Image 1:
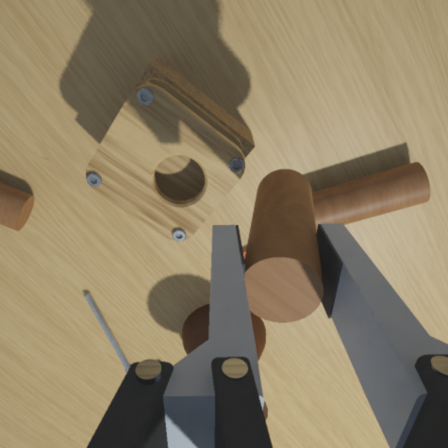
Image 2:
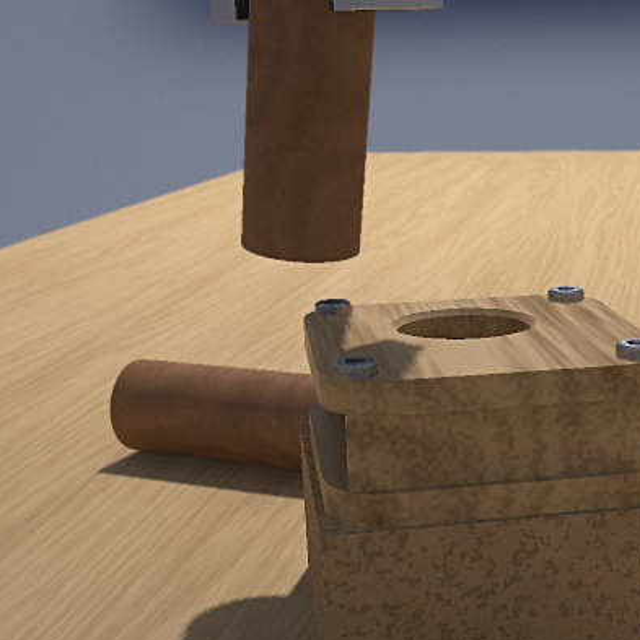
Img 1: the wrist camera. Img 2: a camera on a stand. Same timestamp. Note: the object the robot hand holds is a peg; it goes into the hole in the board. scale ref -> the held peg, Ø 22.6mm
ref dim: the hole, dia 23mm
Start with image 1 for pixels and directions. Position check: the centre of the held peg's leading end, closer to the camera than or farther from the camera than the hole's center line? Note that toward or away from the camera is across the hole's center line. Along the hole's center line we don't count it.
Farther
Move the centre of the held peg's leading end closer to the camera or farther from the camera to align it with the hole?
Closer
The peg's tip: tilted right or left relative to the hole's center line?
Right
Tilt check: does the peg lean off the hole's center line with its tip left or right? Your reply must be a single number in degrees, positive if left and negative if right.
-9
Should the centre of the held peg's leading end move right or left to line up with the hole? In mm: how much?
44 mm left
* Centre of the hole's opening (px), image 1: (179, 181)
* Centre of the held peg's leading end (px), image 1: (283, 194)
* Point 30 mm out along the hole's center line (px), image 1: (171, 210)
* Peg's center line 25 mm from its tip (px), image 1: (282, 222)
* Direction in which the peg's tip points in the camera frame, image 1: [0.19, -0.53, 0.83]
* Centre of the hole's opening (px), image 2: (463, 322)
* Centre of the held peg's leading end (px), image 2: (301, 246)
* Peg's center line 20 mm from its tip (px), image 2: (306, 143)
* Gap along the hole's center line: 9 mm
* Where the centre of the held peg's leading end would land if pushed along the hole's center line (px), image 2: (303, 291)
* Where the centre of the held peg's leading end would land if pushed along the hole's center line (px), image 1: (281, 186)
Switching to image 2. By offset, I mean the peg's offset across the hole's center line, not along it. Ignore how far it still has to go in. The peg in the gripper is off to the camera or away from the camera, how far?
Away from the camera, 34 mm.
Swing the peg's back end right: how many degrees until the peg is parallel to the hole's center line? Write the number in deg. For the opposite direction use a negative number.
-6
